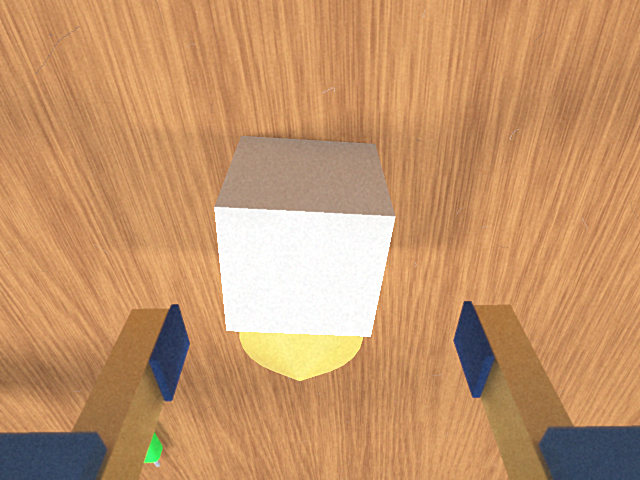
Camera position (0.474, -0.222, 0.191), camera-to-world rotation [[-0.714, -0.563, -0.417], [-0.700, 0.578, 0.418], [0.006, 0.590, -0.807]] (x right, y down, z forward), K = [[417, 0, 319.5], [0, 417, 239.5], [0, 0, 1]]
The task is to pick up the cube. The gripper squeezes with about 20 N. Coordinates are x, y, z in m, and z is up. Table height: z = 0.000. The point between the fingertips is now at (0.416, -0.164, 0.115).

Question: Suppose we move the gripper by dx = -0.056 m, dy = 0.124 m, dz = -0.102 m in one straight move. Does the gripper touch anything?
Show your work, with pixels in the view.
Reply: Path of the gripper's tip: (321, 322) to (246, 341)
Height above the table: 0.115 m to 0.013 m
After 0.085 m, a finger hits the cube at (351, 324).
Answer: Yes.

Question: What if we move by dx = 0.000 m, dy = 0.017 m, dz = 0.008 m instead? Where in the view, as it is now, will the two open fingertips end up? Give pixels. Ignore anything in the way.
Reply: (140, 379) and (411, 376)

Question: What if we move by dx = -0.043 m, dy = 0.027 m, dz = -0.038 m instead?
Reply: (262, 337) and (438, 335)
